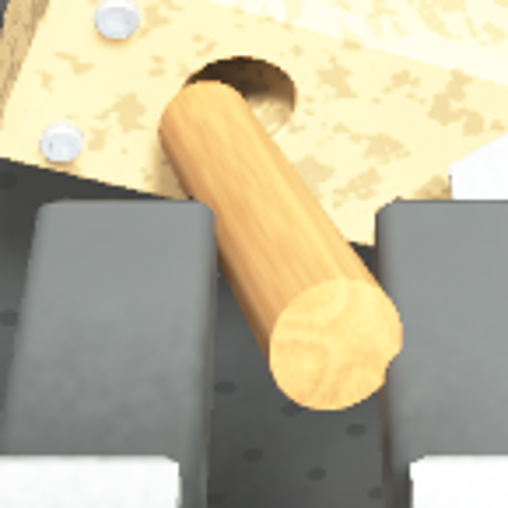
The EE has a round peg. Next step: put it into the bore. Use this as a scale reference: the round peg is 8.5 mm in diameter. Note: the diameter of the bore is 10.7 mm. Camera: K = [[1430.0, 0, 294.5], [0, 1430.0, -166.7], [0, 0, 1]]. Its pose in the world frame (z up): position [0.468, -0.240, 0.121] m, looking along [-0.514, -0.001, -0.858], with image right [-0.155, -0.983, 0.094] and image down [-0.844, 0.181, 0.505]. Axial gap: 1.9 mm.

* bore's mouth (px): (237, 105)
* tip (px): (205, 127)
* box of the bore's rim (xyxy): [178, 59, 296, 149]
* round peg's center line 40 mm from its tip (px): (332, 338)
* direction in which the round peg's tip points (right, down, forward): [-0.26, -0.13, 0.96]
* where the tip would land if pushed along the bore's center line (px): (204, 113)
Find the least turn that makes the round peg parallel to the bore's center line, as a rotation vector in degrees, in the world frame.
[-14, -20, 0]
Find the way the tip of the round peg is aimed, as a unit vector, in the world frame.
[-0.34, 0.23, -0.91]
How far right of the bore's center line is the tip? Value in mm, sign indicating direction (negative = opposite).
-3.0
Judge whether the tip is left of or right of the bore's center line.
left
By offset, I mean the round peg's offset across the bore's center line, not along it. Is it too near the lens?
No
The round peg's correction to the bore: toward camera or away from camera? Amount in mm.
Toward camera, 0.6 mm.
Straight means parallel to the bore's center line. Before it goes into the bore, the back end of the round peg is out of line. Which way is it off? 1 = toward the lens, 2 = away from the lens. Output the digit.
1
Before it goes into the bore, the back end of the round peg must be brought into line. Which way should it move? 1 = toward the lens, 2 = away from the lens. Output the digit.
2
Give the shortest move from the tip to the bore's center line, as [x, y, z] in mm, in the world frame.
[0.3, -3.1, 0.0]
